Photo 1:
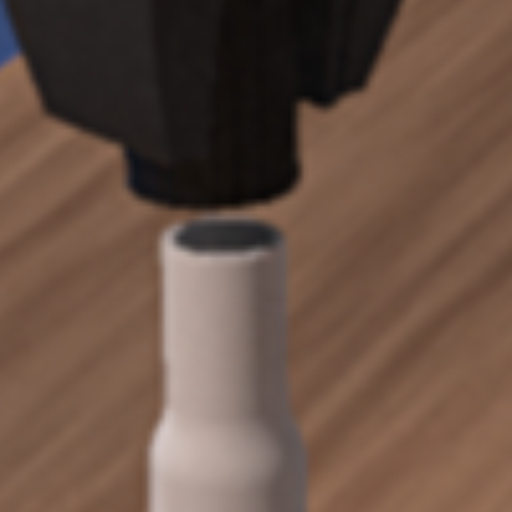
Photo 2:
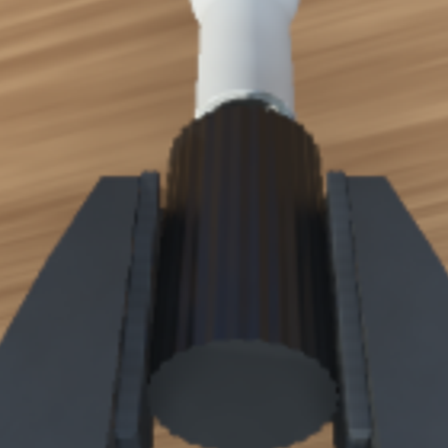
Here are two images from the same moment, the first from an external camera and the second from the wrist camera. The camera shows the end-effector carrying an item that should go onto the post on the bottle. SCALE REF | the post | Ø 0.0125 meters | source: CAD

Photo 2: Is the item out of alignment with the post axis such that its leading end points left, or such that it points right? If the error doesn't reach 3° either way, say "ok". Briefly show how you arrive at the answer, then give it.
Leading end at (244, 160)
20 mm back along its center line: (242, 334)
If it were straight, that would be at (245, 334)
The difference has a component of 2.2 px left
At about 10.26 px/mm, that's 2.2 / 10.26 = 0.2 mm
Its tail end leans asin(0.2 / 20) = 1° that way, so its leading end points right
Answer: ok

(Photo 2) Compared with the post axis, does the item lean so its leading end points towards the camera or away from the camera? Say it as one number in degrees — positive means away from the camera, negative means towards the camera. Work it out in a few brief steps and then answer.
Leading end at (244, 160)
20 mm back along its center line: (242, 334)
If it were straight, that would be at (245, 334)
The difference has a component of 0.1 px away from the camera
At about 6.41 px/mm, that's 0.1 / 6.41 = 0.0 mm
Its tail end leans asin(0.0 / 20) = 0° that way
Answer: 0
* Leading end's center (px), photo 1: (213, 181)
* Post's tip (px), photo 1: (223, 237)
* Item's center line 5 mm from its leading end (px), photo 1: (211, 134)
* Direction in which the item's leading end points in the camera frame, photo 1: [0.03, 0.93, 0.36]
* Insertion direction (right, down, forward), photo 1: [0.02, 0.94, 0.35]
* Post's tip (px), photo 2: (245, 128)
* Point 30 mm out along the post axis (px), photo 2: (246, 388)
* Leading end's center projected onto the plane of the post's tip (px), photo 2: (244, 121)
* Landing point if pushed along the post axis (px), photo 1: (214, 234)
